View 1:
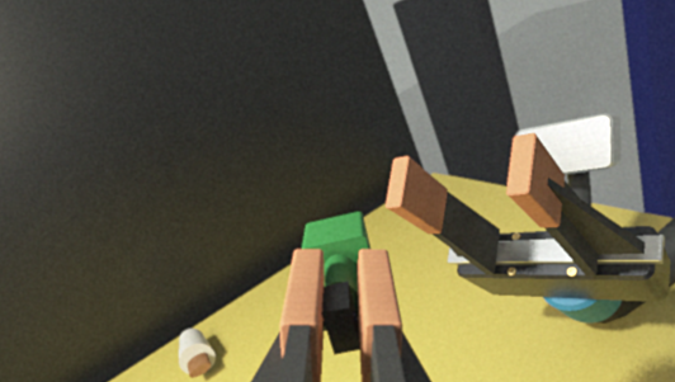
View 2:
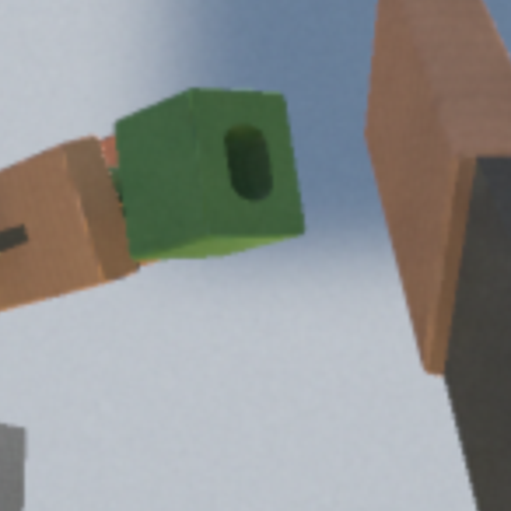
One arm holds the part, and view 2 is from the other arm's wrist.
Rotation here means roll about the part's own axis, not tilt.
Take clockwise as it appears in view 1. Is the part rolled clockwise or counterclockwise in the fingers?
Counterclockwise
